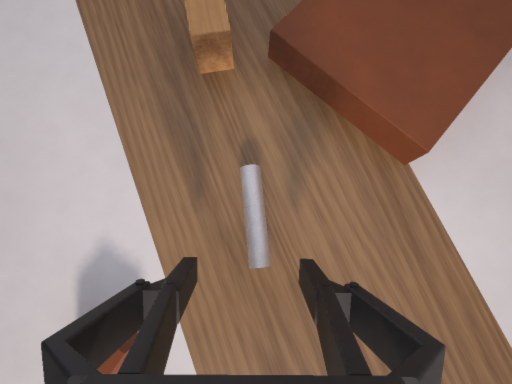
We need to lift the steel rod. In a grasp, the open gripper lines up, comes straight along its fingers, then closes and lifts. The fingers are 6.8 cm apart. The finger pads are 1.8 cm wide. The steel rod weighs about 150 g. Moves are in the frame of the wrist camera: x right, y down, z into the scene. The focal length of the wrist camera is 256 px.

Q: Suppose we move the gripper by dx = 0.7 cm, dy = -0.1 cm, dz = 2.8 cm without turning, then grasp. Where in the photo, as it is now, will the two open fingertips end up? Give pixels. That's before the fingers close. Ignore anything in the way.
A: [215, 257] and [302, 259]

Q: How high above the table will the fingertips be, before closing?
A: 1.0 cm

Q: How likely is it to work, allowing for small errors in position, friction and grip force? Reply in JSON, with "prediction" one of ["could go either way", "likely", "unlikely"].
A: {"prediction": "likely"}

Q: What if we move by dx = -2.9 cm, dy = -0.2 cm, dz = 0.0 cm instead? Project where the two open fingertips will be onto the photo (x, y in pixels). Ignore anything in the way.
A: [154, 266] and [256, 268]

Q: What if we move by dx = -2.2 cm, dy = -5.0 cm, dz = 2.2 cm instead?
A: [175, 194] and [265, 196]

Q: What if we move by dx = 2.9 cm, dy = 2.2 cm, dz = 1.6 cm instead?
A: [242, 294] and [335, 295]
